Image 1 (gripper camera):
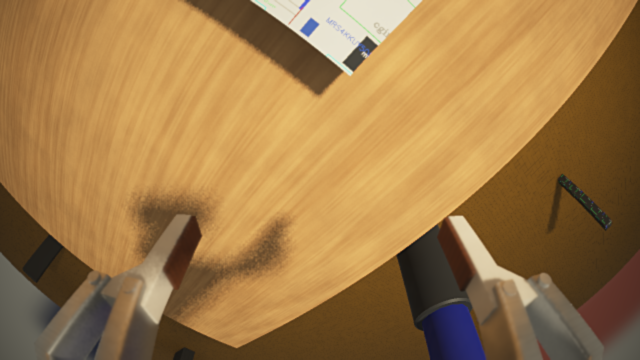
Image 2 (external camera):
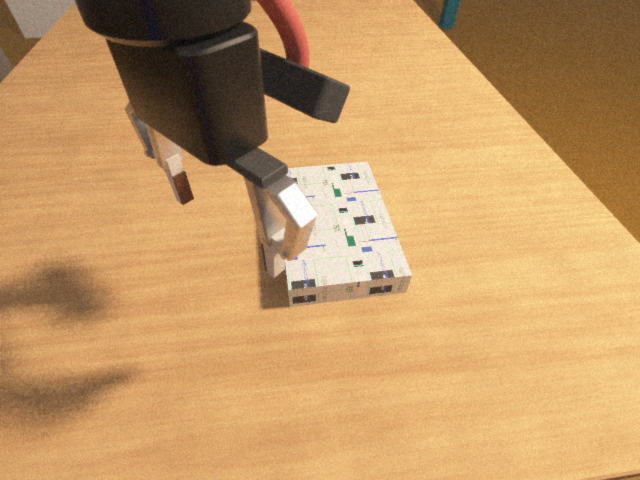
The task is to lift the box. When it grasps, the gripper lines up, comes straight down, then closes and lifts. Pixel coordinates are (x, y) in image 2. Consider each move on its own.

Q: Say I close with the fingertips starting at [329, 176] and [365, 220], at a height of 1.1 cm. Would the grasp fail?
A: Yes.

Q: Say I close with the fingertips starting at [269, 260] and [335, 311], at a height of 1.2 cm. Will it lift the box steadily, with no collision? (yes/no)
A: no
